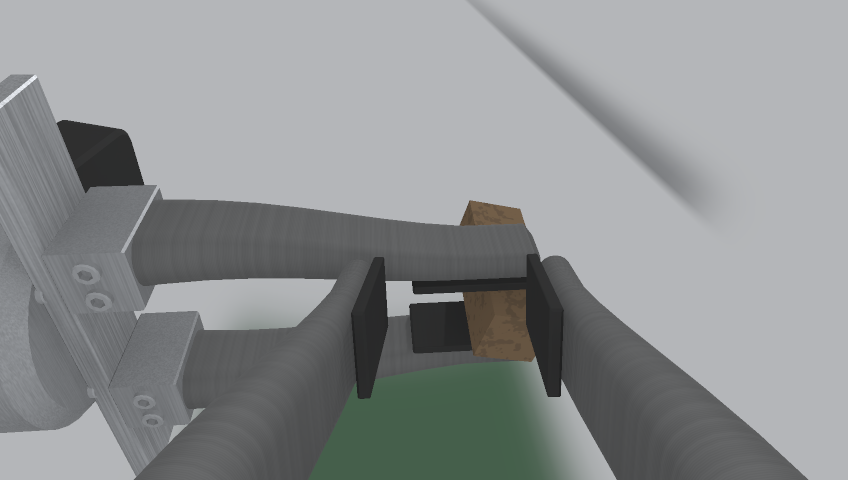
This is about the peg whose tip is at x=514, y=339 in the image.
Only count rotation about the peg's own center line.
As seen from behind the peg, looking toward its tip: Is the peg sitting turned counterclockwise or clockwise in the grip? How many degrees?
Counterclockwise, 14 deg
